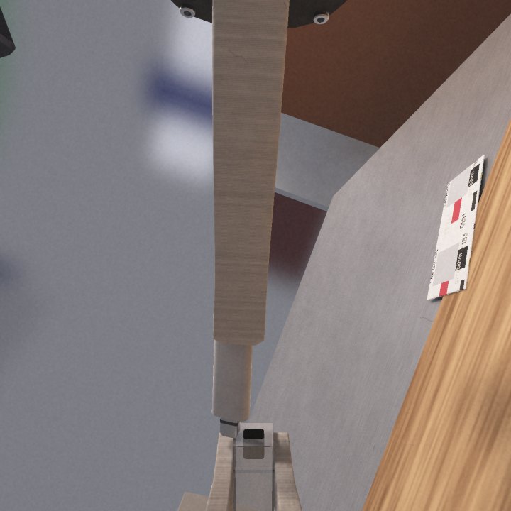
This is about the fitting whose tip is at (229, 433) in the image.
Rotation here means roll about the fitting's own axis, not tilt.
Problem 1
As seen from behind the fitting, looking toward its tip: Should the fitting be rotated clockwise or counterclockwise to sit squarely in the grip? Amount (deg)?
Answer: 15° counterclockwise
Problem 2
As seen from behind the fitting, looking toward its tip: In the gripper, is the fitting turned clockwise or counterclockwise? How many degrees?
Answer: 15° clockwise
